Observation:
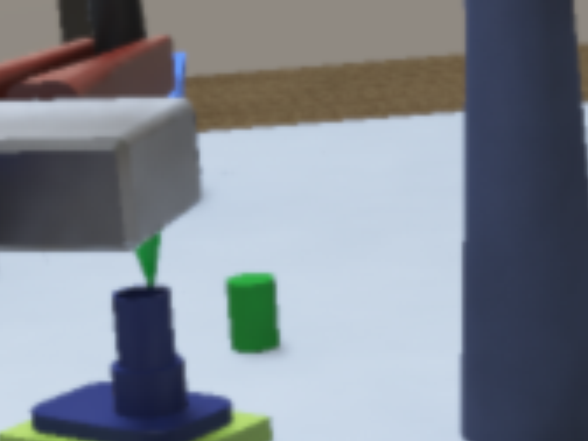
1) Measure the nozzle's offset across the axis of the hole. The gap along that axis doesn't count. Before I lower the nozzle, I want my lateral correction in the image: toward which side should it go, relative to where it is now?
The left.
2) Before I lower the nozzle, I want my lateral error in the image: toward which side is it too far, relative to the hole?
The right.
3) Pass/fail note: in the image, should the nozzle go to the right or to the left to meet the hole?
To the left
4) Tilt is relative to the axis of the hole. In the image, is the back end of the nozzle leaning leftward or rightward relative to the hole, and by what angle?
Leftward, 2°
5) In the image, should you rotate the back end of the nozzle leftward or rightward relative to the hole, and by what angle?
Rightward, 2°
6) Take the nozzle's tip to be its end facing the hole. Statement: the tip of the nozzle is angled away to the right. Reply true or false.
true
